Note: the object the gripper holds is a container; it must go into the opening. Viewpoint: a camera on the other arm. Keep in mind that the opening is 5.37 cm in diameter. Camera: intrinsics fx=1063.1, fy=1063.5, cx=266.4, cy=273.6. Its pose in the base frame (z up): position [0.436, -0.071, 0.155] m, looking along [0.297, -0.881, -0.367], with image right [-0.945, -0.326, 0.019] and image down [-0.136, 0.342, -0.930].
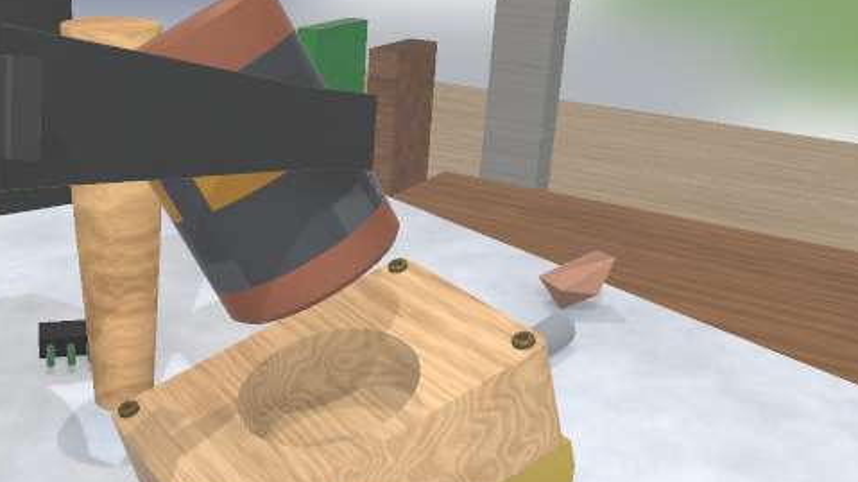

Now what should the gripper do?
Swing the container's tail end 13 degrees to the right and 13 degrees toward the viewer, pivoting on its leading end. Shift the container 5.8 mm to the left and 2.0 mm toward the viewer. Then guide it straight in.

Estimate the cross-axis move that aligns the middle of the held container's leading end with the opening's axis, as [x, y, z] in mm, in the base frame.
[4.2, 4.0, -1.9]

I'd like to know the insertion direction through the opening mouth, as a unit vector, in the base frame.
[-0.22, -0.23, -0.95]

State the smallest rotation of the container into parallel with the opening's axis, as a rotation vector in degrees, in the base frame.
[-5, -17, 5]

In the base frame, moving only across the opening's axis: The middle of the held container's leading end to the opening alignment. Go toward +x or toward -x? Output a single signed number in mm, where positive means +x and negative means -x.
4.2

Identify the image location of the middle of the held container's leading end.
[316, 273]

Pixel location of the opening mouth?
[327, 383]

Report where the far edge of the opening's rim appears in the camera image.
[313, 334]

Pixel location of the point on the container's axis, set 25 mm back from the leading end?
[271, 194]

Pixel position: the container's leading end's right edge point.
[395, 229]

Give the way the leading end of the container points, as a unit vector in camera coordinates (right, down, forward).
[0.49, 0.83, 0.26]

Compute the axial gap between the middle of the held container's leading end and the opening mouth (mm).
34.6

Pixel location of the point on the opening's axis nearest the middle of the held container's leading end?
[297, 282]

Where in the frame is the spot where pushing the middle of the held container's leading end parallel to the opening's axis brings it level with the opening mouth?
[345, 374]

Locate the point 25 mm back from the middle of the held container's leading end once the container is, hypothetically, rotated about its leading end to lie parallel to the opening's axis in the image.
[293, 192]

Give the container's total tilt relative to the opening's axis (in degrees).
18
